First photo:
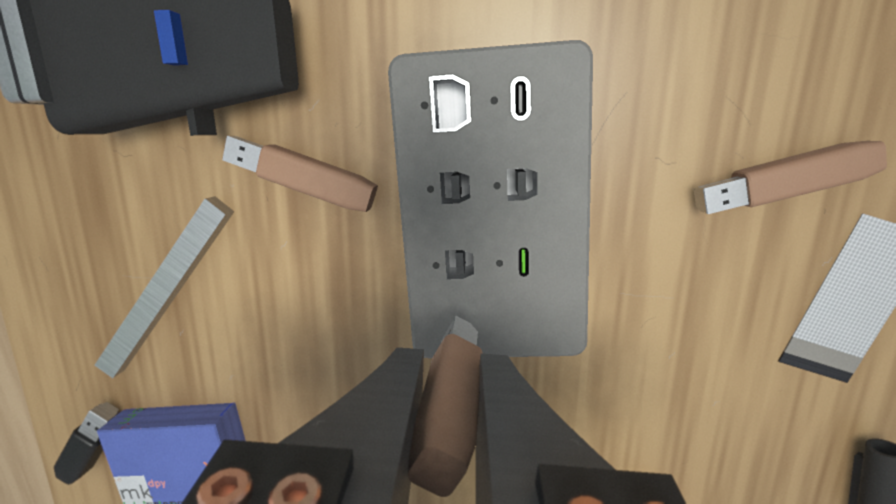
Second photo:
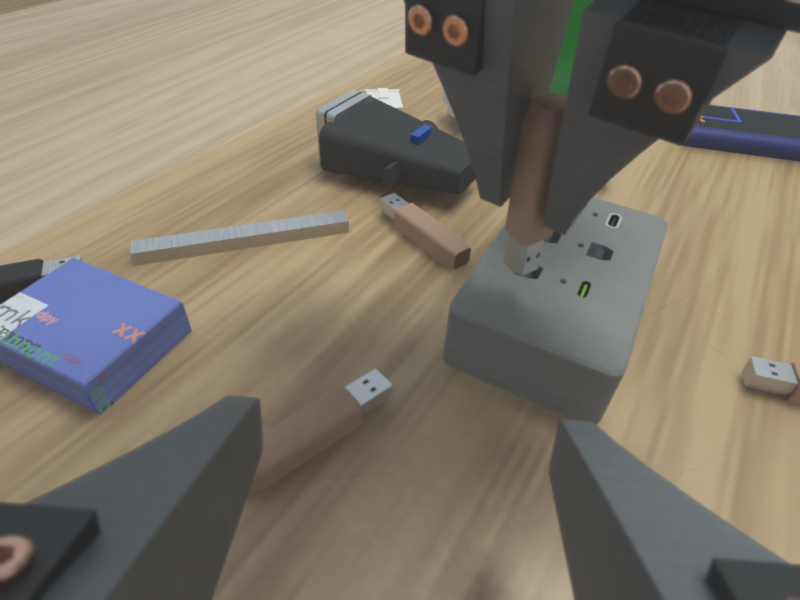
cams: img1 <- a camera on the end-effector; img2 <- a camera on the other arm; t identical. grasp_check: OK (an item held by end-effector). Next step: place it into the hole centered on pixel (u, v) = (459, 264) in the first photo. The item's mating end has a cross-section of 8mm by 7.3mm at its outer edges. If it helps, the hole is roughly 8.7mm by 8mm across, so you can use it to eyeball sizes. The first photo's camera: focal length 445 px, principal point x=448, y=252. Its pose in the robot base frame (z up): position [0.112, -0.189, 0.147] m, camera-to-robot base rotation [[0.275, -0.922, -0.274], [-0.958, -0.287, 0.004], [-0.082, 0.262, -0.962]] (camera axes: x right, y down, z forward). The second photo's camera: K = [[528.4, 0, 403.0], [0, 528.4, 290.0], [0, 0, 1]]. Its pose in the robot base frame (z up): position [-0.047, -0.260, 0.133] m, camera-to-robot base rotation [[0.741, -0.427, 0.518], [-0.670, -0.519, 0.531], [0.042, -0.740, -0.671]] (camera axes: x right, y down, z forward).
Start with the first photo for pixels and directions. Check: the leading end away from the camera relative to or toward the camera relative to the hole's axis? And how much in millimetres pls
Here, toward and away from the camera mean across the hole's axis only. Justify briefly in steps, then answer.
The first photo: leading end at x=461, y=333, hole at x=459, y=264
The second photo: leading end at x=521, y=265, hole at x=528, y=269
Let g be the gap along the axis, d the offset away from the first photo's camera, and s the offset to the right in the first photo
s ≈ 3.3 mm
In the first photo it looks 18.0 mm out along the axis: 0.29 g + 0.95 d - 0.04 s = 18.0
In the second photo it looks 0.7 mm out along the axis: 0.79 g - 0.58 d - 0.22 s = 0.7
Solving: g = 12.9 mm, d = 15.1 mm
Answer: 15.1 mm away
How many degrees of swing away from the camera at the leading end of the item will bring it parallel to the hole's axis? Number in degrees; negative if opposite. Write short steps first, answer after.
If it were straight, the item would be seen about 26° from end-on
It's seen about 28° from end-on
Its back end leans 28 - 26 = 2° away from the camera, so its leading end points toward the camera
Answer: 2
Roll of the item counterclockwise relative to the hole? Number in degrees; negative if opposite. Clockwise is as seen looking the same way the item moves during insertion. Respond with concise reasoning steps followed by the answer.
Across its leading end, its midline runs from x=449, y=326 to x=472, y=339
Matched to the hole, that would run from x=447, y=333 to x=474, y=332
So it's rolled about 31° clockwise
Answer: -31
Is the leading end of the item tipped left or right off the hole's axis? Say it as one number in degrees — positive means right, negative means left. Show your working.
Leading end at x=461, y=333
30 mm back along its center line: x=449, y=402
If it were straight, that would be at x=453, y=397
The difference has a component of 3.1 px left
At about 4.9 px/mm, that's 3.1 / 4.9 = 0.6 mm
Its back end leans asin(0.6 / 30) = 1° that way, so its leading end points right
Answer: 1
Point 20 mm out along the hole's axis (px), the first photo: x=454, y=288
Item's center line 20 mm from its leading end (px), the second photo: x=533, y=207
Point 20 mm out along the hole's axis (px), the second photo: x=542, y=218
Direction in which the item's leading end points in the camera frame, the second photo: [0.00, 0.73, 0.69]
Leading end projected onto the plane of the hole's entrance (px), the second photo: x=513, y=297
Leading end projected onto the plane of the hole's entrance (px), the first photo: x=463, y=314
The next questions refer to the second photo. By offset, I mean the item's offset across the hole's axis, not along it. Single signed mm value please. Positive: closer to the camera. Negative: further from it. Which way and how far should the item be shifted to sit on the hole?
-15.2
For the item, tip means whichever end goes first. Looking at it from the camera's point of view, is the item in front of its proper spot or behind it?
front
